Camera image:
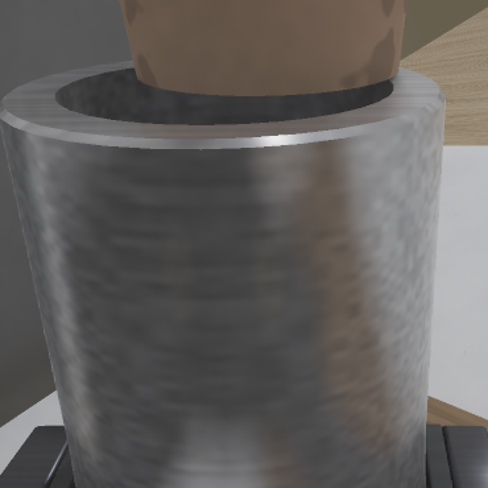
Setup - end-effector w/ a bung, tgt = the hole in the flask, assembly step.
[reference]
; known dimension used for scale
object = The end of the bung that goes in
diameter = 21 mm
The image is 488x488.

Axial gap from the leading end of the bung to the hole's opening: 0.2 mm
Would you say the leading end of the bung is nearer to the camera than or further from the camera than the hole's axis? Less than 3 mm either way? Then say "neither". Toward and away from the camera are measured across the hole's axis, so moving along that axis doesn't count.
Further
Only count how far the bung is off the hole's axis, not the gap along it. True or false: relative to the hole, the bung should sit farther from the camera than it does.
False
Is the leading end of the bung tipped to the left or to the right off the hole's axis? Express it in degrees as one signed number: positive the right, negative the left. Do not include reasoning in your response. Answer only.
0
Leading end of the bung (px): (269, 69)
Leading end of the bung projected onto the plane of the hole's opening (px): (269, 72)
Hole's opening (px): (228, 86)
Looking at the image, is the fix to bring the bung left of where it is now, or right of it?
The fix is to bring it left.
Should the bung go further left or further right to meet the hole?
left
